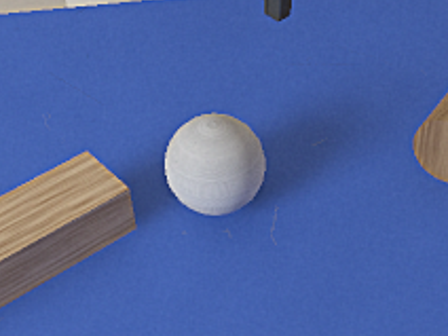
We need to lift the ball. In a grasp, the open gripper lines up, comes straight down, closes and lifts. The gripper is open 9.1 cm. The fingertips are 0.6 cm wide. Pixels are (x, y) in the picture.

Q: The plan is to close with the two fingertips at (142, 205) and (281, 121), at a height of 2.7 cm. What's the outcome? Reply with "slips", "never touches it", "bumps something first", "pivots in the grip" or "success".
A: success
